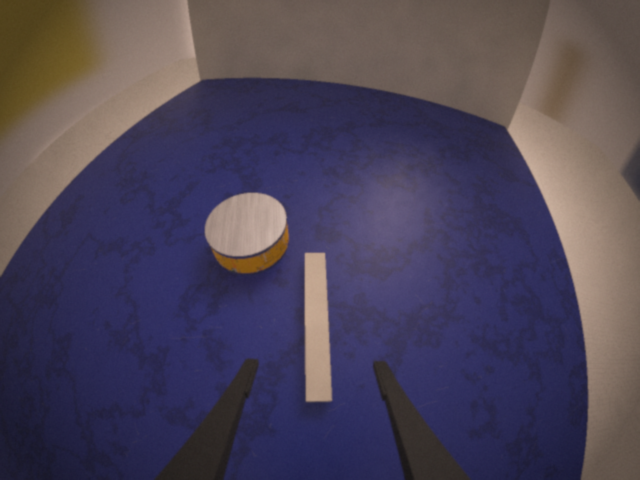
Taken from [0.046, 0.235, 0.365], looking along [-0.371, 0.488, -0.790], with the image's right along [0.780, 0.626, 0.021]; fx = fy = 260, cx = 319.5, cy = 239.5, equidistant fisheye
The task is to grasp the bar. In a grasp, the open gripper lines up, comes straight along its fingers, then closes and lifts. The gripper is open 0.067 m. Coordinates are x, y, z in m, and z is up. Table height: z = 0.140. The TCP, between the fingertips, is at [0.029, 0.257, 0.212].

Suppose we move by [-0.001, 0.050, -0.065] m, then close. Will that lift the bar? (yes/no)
no
